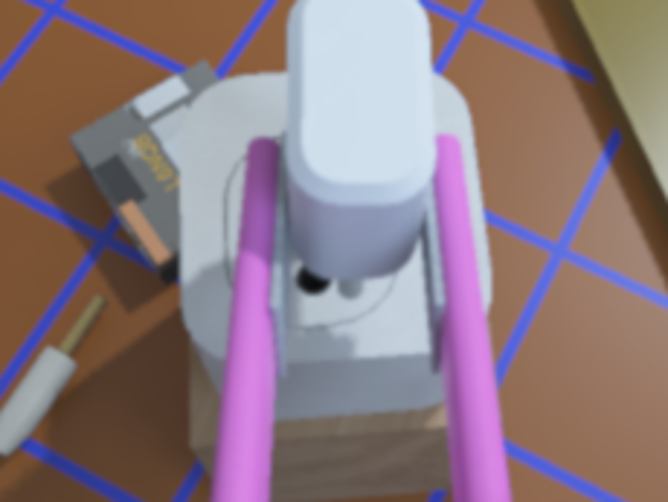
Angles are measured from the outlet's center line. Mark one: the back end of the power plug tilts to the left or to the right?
right
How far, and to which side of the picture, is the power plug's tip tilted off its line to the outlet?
2° to the left
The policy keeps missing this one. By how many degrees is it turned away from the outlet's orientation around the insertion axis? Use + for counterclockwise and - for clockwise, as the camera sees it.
-3°
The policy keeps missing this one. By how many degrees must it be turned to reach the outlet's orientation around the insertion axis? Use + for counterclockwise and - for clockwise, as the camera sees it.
3°
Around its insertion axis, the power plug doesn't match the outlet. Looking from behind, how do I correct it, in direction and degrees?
Counter-clockwise by 3°
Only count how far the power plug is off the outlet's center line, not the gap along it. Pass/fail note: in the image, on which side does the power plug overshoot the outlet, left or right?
Right
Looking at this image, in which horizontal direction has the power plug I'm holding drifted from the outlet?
To the right.
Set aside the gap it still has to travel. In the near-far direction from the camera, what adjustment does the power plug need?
Move it farther from the camera.
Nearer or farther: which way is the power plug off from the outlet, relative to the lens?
Nearer
